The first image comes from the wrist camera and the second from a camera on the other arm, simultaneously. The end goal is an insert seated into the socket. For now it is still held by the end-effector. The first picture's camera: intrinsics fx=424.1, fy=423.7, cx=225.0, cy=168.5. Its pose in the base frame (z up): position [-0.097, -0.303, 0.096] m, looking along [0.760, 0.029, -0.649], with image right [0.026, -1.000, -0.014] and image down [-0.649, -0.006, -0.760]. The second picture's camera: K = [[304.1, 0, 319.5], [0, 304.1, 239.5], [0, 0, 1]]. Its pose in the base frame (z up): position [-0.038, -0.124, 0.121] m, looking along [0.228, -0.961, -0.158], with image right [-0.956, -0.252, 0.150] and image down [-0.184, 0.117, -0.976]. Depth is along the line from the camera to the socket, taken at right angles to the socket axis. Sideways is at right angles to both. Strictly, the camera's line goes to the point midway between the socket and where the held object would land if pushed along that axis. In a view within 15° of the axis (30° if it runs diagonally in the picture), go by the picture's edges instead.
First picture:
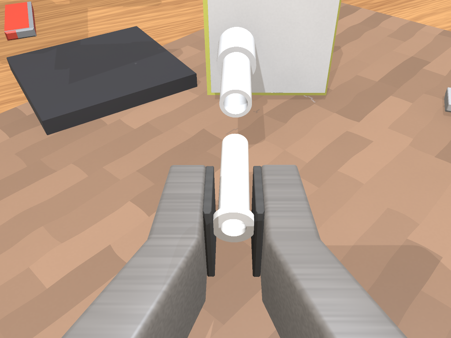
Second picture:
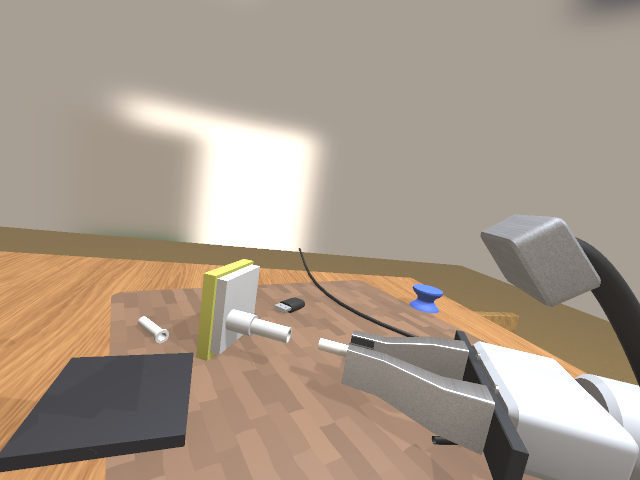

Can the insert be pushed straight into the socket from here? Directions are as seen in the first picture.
Yes. It's lined up and straight, so push it straight in.
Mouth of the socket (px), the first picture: [235, 103]
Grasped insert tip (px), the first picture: [235, 144]
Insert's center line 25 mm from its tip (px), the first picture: [233, 211]
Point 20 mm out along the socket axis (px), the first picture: [234, 143]
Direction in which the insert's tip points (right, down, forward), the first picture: [0.03, -0.65, 0.76]
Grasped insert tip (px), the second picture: [319, 343]
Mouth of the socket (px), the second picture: [289, 335]
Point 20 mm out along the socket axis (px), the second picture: [318, 343]
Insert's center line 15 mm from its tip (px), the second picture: [342, 350]
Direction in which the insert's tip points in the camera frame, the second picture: [-0.96, -0.18, 0.23]
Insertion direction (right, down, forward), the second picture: [-0.96, -0.18, 0.23]
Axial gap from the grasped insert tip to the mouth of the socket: 20.8 mm
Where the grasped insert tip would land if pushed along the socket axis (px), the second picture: [289, 335]
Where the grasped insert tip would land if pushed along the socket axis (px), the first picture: [235, 103]
